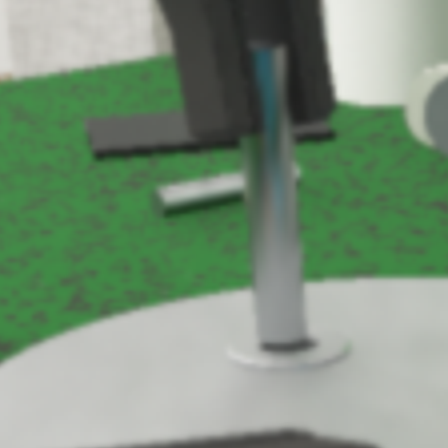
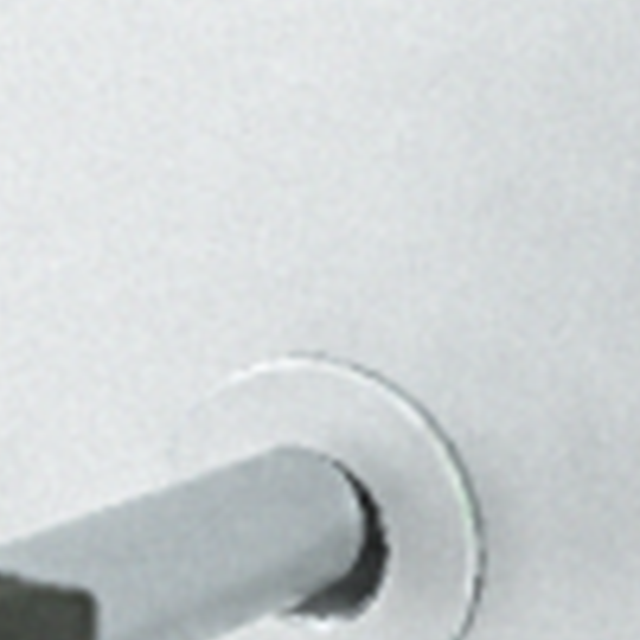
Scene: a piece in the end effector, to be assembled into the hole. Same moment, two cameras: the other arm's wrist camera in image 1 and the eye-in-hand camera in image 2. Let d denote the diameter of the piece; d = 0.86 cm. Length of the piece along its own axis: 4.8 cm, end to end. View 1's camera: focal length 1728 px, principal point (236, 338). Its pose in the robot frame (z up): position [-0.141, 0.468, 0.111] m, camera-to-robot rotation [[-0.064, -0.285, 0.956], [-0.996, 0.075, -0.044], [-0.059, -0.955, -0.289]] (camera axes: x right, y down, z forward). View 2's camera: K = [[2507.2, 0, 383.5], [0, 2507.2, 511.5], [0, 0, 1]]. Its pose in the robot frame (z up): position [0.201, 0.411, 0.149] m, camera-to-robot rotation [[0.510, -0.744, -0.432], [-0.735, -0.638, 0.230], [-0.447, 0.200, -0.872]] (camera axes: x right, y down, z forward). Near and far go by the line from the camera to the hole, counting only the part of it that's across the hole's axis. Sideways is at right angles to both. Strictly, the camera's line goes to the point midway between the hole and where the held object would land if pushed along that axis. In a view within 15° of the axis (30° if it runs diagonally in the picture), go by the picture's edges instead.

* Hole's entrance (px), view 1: (288, 343)
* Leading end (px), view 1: (282, 334)
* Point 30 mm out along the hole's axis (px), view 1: (279, 165)
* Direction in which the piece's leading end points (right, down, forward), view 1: [0.09, 0.94, 0.32]
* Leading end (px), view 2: (296, 519)
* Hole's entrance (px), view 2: (306, 541)
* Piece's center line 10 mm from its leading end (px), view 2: (200, 558)
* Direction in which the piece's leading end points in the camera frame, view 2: [0.49, -0.21, 0.85]
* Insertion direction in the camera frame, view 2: [0.45, -0.20, 0.87]
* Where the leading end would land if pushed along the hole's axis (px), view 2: (306, 515)
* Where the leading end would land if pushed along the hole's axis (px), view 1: (282, 341)
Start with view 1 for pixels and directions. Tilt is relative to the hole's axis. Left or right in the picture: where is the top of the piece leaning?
Left
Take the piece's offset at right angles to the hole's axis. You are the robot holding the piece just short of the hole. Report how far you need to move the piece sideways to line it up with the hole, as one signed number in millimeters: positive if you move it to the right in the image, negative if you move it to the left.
+1.0 mm
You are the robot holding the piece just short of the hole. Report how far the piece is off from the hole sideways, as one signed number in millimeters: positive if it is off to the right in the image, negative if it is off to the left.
-1.0 mm
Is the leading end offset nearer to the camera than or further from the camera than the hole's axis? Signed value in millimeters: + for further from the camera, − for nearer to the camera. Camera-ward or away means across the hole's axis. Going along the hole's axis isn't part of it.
1.2
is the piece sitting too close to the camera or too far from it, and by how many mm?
too far from the camera, 1.2 mm
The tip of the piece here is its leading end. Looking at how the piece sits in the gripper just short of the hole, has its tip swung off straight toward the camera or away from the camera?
Its tip has swung 2° away from the camera.
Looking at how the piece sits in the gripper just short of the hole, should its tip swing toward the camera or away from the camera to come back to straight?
Its tip should swing 2° toward the camera.
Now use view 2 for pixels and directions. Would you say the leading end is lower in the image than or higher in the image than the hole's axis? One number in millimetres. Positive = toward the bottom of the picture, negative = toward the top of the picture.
-1.4
